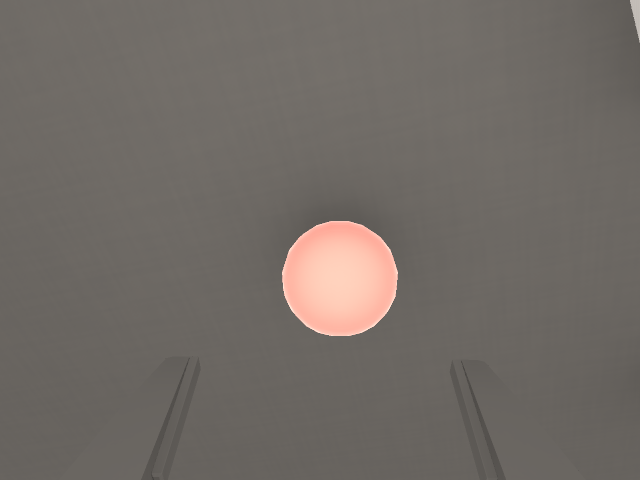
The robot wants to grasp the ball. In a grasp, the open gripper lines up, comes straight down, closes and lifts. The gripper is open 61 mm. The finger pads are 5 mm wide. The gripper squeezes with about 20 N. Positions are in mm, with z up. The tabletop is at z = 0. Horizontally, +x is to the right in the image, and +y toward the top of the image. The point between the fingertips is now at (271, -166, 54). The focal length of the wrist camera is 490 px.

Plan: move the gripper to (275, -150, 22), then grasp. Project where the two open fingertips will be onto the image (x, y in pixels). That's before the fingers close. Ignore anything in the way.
(233, 238) and (449, 240)

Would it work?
No.

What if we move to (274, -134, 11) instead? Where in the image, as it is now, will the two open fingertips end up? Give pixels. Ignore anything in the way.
(231, 171) and (445, 173)

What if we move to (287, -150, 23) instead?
(276, 242) and (493, 244)

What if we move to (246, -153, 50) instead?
(94, 307) and (349, 310)

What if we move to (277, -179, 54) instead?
(230, 401) and (466, 404)
